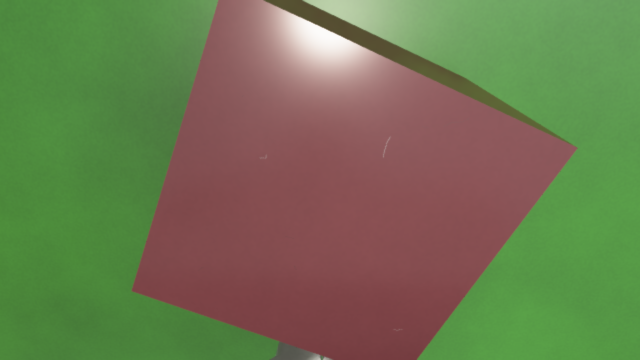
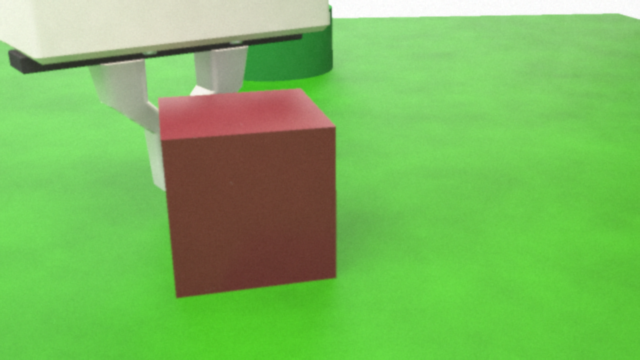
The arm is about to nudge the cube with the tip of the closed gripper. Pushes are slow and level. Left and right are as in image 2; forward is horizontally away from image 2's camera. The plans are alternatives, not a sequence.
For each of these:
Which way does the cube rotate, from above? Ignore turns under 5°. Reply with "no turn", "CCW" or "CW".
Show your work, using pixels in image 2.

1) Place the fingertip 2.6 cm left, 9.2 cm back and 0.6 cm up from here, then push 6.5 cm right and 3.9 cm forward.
Center of mass: (243, 184)
Path: (27, 279) to (265, 221)
Looking along the push, its line passes 1.1 cm right of the center of mass.
Pushing on the right turns it counterclockwise.
Answer: CCW

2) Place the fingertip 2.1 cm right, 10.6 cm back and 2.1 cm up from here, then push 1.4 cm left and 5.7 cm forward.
Center of mass: (243, 184)
Path: (178, 252) to (170, 175)
Looking along the push, its line passes 2.4 cm left of the center of mass.
Pushing on the left turns it clockwise.
Answer: CW

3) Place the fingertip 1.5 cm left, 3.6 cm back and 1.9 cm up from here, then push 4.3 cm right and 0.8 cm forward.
Center of mass: (243, 184)
Path: (115, 168) to (238, 160)
Looking along the push, its line passes 1.7 cm left of the center of mass.
Pushing on the left turns it clockwise.
Answer: CW

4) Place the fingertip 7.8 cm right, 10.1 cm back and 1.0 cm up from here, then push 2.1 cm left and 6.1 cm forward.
Center of mass: (243, 184)
Path: (393, 278) to (317, 194)
Looking along the push, its line passes 2.6 cm right of the center of mass.
Pushing on the right turns it counterclockwise.
Answer: CCW

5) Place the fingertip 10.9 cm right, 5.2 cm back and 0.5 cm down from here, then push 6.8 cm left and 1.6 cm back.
Center of mass: (243, 184)
Path: (468, 248) to (268, 272)
Looking along the push, its line passes 2.5 cm left of the center of mass.
Pushing on the left turns it clockwise.
Answer: CW

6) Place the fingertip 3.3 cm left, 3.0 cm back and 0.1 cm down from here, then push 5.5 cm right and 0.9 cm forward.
Center of mass: (243, 184)
Path: (77, 213) to (227, 203)
Looking along the push, its line passes 2.6 cm left of the center of mass.
Pushing on the left turns it clockwise.
Answer: CW
